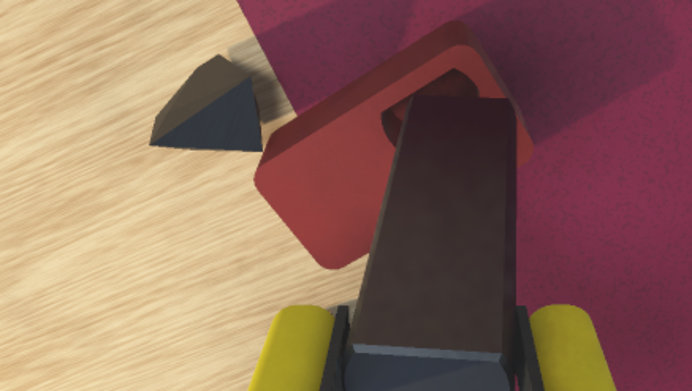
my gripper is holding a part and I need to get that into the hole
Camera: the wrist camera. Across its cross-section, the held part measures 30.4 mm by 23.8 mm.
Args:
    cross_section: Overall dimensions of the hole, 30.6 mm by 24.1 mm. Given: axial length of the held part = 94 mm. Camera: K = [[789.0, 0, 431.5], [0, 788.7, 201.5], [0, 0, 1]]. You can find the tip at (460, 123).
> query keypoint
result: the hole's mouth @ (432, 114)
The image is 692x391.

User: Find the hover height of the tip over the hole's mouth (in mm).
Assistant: 19.7 mm
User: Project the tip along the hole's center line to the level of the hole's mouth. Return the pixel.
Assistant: (455, 99)
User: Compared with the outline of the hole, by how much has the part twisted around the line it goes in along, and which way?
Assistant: Clockwise, 32.3°.
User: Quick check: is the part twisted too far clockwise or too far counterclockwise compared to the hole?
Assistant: clockwise
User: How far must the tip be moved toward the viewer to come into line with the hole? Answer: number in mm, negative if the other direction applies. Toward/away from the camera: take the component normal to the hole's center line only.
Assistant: -3.6
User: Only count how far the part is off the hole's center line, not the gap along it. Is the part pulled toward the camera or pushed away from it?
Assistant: pulled
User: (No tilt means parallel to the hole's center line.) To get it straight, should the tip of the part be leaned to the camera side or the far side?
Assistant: Lean it 6.7° to the far side.
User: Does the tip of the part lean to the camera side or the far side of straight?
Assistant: It leans to the camera side, by 6.7°.
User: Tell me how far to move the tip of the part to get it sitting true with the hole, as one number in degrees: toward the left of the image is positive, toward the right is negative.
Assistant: 8.1°
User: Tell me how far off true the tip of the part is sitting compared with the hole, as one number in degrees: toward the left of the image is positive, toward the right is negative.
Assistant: -8.1°
